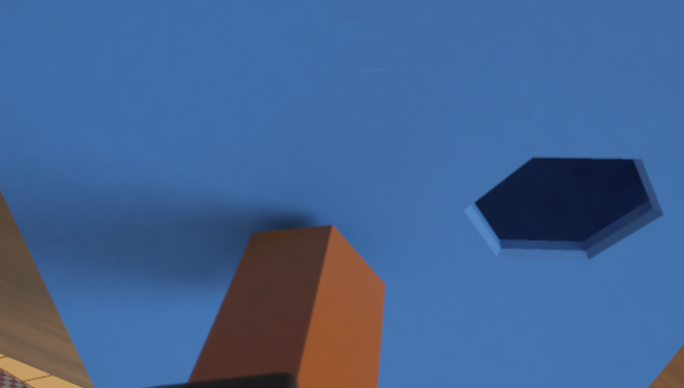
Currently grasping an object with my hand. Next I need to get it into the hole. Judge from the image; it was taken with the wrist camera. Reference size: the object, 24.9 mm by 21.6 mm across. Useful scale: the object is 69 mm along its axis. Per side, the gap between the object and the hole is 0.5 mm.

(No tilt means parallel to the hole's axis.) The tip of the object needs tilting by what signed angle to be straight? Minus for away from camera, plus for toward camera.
+28.8°
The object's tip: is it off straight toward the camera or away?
Away, by 28.8°.
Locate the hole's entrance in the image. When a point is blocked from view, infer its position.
(562, 212)
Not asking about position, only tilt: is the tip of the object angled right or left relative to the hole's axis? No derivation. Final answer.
Right
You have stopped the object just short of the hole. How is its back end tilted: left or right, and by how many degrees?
Left, 2.1°
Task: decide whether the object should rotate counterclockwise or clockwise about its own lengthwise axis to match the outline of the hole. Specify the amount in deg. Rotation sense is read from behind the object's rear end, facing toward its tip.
Clockwise, 13.1 deg
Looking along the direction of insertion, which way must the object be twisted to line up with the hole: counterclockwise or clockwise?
clockwise
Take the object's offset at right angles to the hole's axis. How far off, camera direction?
5.5 mm too far from the camera.
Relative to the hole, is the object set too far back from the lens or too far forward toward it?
Too far back from the lens, 5.5 mm.
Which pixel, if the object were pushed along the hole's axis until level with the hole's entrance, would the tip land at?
(306, 253)
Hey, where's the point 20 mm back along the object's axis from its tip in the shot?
(285, 365)
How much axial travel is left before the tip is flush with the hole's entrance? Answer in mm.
6.2 mm
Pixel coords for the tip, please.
(306, 286)
